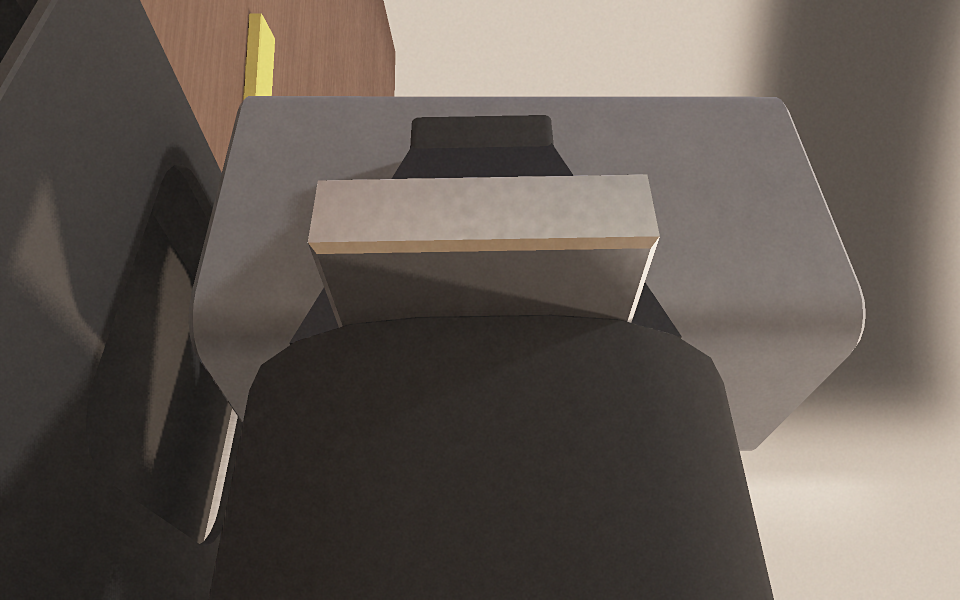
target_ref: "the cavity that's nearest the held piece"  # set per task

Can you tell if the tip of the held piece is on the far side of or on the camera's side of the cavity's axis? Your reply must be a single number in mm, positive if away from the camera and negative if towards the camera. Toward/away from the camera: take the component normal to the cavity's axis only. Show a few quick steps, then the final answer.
Leading end at [257, 285], cavity at [199, 361]
Gap along the axis ≈ 11.9 mm
Pushed straight in, it lands at [189, 286]
Its miss has a component of 9.6 px towards the camera
Scale that way ≈ 2.45 px/mm
Offset = 9.6 / 2.45 = 3.9 mm
Final answer: -3.9
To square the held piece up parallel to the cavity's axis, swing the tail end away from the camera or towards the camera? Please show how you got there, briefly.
If it were straight, the held piece would be seen about 71° from end-on
It's seen about 74° from end-on
Its tail end leans 74 - 71 = 3° away from the camera, so its leading end points towards the camera
Final answer: towards
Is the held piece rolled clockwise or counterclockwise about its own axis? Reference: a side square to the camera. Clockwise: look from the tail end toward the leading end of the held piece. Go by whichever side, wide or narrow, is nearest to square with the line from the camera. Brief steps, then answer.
Across its leading end, its midline runs from [233, 410] to [276, 185]
Square to the camera, that would run from [259, 420] to [255, 149]
So it's rolled about 35° clockwise
Final answer: clockwise
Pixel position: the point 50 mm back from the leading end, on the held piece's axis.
[544, 283]
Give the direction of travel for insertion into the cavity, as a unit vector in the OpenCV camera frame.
[-1.00, 0.01, 0.01]
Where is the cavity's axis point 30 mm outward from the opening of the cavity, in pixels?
[366, 359]
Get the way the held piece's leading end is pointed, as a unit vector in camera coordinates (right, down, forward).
[-1.00, 0.01, -0.03]
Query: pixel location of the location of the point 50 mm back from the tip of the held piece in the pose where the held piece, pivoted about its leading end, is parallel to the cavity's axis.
[545, 281]
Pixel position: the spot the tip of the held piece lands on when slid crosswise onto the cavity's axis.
[265, 361]
